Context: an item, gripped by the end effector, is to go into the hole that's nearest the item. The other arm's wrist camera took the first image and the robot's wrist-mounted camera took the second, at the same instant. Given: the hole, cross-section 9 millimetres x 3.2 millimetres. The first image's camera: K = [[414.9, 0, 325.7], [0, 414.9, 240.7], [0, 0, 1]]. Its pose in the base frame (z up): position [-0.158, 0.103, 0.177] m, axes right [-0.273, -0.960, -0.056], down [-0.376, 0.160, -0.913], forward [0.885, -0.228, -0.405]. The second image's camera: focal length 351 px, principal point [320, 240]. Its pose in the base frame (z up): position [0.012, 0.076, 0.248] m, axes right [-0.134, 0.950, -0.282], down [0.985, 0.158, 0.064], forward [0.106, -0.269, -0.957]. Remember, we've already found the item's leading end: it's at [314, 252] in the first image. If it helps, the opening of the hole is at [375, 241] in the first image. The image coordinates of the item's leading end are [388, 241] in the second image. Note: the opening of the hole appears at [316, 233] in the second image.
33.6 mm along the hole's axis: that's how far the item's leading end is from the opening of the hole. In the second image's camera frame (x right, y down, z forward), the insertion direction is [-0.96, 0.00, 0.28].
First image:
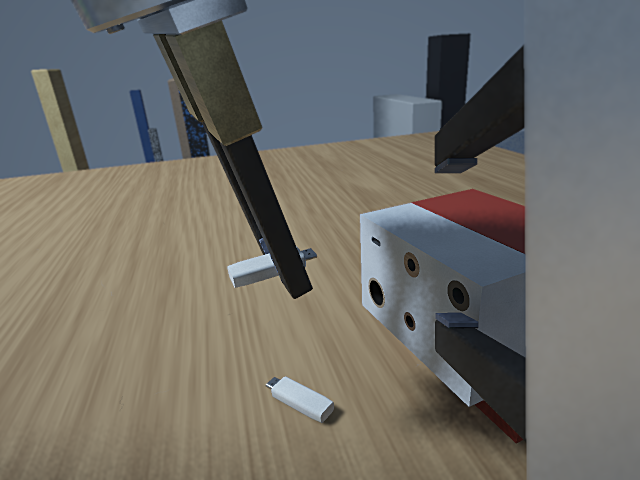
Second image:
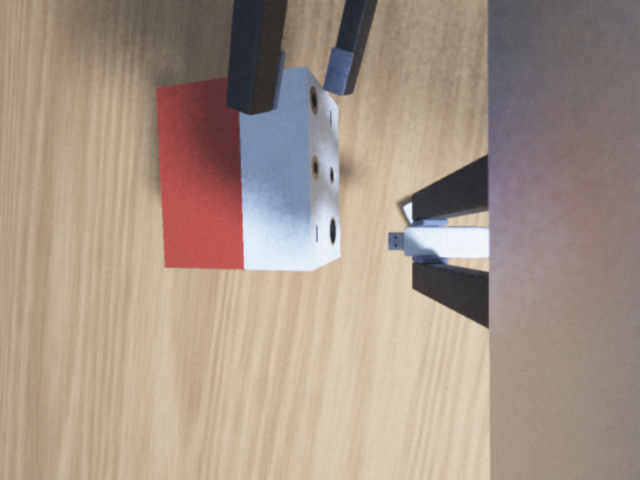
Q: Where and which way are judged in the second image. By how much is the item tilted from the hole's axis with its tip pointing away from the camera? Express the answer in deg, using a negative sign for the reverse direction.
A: -2.7
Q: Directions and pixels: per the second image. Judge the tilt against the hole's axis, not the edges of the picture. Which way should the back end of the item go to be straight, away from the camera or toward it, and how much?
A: Toward the camera, 2.7 degrees.
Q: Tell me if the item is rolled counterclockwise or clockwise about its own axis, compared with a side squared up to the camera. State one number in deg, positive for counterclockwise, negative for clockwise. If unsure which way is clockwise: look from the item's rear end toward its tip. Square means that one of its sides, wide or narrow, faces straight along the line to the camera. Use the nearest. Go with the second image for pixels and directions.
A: 0.0
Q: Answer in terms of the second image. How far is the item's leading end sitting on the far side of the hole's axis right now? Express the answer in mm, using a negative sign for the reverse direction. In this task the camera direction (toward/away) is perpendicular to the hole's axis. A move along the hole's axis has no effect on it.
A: -0.3
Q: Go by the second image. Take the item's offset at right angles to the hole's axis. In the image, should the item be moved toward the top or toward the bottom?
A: Top
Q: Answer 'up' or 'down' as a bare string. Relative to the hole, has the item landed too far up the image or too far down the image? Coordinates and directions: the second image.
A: down
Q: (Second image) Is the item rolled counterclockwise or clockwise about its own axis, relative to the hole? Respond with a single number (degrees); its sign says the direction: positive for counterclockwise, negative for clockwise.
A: -3.9
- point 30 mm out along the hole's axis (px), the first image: [323, 254]
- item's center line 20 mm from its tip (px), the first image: [276, 263]
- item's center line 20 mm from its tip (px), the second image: [434, 241]
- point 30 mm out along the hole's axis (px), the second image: [380, 233]
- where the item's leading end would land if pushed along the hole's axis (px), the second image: [316, 241]
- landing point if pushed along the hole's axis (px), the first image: [372, 238]
